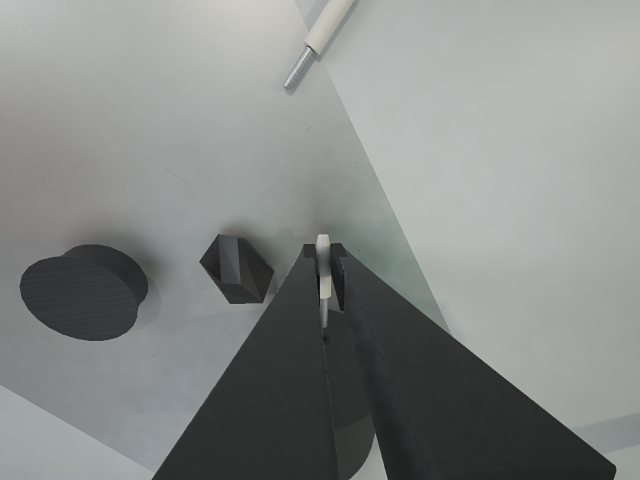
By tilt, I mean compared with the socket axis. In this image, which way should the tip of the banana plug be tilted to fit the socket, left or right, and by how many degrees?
Left, 5 degrees
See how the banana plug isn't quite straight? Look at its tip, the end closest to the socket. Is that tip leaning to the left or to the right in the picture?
Right
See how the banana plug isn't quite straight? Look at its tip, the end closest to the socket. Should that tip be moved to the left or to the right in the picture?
Left
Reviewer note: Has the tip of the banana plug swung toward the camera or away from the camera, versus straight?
The tip has swung 12° toward the camera.
